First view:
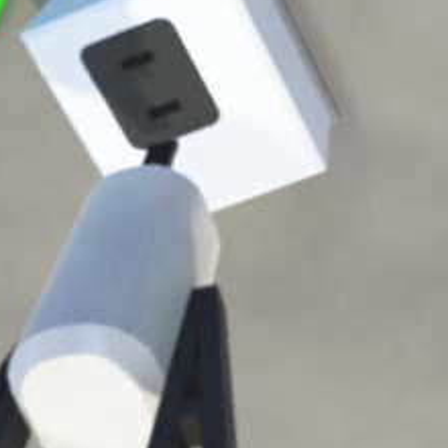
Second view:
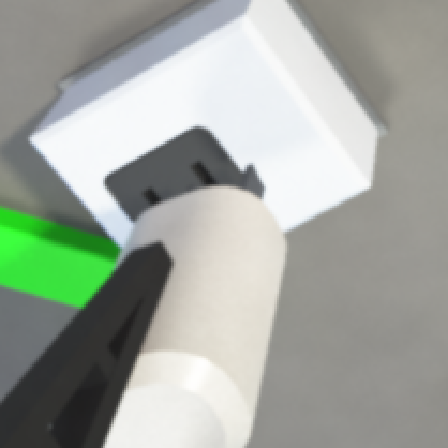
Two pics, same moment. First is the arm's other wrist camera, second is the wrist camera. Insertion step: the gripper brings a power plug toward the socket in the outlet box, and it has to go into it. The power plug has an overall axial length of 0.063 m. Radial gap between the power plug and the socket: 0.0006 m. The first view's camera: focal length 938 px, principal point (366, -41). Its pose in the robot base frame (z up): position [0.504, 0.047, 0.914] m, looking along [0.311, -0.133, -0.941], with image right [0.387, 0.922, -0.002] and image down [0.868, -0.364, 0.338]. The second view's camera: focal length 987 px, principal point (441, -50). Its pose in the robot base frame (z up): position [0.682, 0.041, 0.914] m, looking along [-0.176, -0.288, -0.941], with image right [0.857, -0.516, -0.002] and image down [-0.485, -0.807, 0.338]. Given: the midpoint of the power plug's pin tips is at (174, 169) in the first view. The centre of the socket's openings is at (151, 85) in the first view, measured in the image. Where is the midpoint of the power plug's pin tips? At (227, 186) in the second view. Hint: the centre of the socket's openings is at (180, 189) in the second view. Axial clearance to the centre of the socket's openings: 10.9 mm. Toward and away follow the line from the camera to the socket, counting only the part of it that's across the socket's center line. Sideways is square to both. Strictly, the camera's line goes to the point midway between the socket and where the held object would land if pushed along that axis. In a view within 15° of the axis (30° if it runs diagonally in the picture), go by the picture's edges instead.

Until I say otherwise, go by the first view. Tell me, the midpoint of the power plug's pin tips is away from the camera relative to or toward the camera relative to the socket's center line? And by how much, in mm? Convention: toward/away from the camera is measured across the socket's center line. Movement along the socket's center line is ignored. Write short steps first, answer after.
The first view: tip at (174, 169), socket at (151, 85)
The second view: tip at (227, 186), socket at (180, 189)
Let g be the gap along the axis, d the offset away from the first view's camera, and s the offset to the right in the first view
s ≈ 11.1 mm
In the first view it looks 13.8 mm out along the axis: 0.5 g + 0.86 d - 0.05 s = 13.8
In the second view it looks -3.9 mm out along the axis: 0.59 g - 0.14 d - 0.8 s = -3.9
Solving: g = 10.9 mm, d = 10.4 mm
Answer: 10.4 mm away
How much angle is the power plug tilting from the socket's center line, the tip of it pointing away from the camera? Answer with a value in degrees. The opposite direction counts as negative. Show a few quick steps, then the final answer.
If it were straight, the power plug would be seen about 34° from end-on
It's seen about 36° from end-on
Its tail end leans 36 - 34 = 2° away from the camera, so its tip points toward the camera
Answer: -2
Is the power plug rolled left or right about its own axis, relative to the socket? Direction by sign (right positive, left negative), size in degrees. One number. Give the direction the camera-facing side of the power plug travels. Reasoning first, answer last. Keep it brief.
Across its tip, its midline runs from (159, 172) to (188, 166)
Matched to the socket, that would run from (160, 174) to (187, 164)
So it's rolled about 10° right
Answer: 10
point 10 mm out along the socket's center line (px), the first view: (140, 108)
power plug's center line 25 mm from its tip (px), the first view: (147, 246)
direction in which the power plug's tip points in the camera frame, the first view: [0.01, -0.36, 0.93]
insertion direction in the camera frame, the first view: [0.00, -0.34, 0.94]
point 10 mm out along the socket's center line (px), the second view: (168, 217)
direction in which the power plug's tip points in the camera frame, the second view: [-0.02, -0.34, 0.94]
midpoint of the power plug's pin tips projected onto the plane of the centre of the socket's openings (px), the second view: (237, 156)
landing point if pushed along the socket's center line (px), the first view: (183, 142)
